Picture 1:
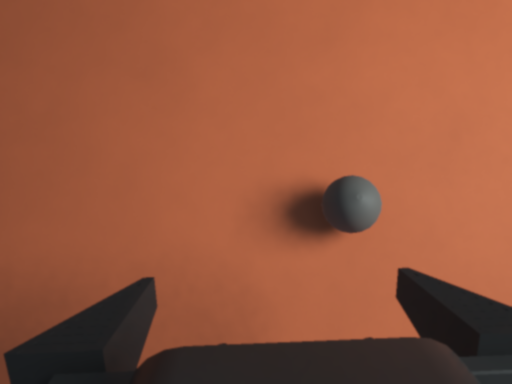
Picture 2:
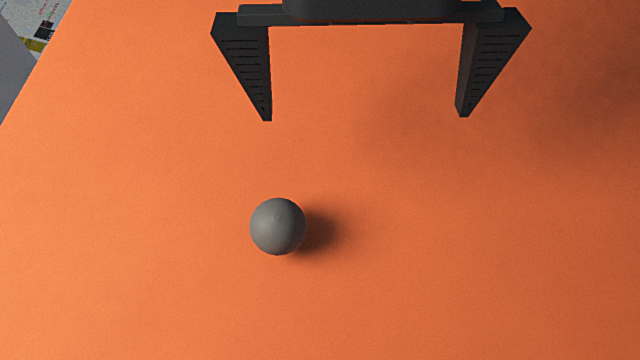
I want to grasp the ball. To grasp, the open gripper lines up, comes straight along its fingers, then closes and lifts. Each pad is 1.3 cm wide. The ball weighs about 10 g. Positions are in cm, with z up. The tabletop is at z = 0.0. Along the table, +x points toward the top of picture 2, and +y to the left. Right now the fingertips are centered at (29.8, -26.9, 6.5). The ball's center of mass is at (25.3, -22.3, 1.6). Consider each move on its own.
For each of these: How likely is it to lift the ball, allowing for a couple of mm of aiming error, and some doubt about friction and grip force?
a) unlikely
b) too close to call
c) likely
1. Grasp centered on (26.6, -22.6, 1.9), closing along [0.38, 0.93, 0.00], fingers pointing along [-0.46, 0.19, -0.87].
a
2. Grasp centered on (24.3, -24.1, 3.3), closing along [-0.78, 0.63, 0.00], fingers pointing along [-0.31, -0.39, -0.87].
a
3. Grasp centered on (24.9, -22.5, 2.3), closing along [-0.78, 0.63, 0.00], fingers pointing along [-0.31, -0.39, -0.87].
c
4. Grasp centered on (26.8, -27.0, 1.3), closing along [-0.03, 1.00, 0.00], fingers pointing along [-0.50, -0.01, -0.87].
a
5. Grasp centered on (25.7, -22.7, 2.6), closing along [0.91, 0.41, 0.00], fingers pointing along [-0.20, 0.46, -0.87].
b
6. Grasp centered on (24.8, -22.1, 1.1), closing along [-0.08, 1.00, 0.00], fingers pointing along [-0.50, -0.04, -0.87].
c
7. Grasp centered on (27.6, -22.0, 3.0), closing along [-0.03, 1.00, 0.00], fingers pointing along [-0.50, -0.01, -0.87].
a
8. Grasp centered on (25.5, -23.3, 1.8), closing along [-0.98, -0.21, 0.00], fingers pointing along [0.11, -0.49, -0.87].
c
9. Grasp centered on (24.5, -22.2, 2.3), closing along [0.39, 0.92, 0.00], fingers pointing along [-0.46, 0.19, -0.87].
c
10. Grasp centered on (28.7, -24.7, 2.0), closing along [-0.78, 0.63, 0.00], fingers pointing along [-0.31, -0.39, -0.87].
a
